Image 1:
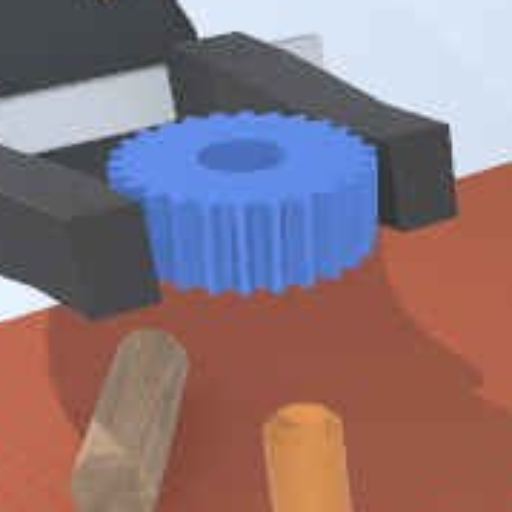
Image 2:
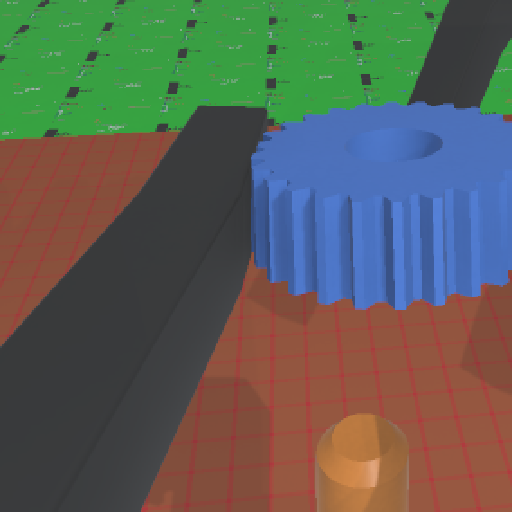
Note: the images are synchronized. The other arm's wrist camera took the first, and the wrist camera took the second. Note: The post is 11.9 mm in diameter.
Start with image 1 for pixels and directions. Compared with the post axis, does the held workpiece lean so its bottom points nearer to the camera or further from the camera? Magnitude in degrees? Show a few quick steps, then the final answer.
Bottom at [247, 236]
10 mm back along its center line: [243, 165]
If it were straight, that would be at [237, 164]
The difference has a component of 2.0 px nearer to the camera
At about 2.02 px/mm, that's 2.0 / 2.02 = 1.0 mm
Its top leans asin(1.0 / 10) = 6° that way, so its bottom points further from the camera
=> 6° further
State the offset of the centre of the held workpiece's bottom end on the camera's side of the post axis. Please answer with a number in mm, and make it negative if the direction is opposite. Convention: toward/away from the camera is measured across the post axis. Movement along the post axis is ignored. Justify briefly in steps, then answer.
Image 1: bottom at [247, 236], post at [300, 415]
Image 2: bottom at [396, 235], post at [363, 436]
Let g be the gap along the axis, d the offset away from image 1's camera, and s the offset to the right in image 1
s ≈ -4.0 mm
In image 1 it looks 24.9 mm out along the axis: 0.9 g + 0.45 d + 0.01 s = 24.9
In image 2 it looks 20.9 mm out along the axis: 0.76 g - 0.59 d + 0.27 s = 20.9
Solving: g = 28.2 mm, d = -0.9 mm
=> +0.9
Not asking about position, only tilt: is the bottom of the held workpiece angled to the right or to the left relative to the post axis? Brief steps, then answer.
Bottom at [247, 236]
10 mm back along its center line: [243, 165]
If it were straight, that would be at [237, 164]
The difference has a component of 6.2 px to the right
At about 7.59 px/mm, that's 6.2 / 7.59 = 0.8 mm
Its top leans asin(0.8 / 10) = 5° that way, so its bottom points to the left
=> left
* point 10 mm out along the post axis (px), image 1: [292, 353]
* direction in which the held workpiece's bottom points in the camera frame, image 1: [-0.01, 0.83, 0.56]
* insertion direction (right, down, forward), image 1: [0.09, 0.87, 0.49]
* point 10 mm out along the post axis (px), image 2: [363, 366]
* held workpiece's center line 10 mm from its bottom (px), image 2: [394, 155]
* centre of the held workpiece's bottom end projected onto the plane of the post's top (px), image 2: [394, 441]
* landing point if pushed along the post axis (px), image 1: [273, 421]
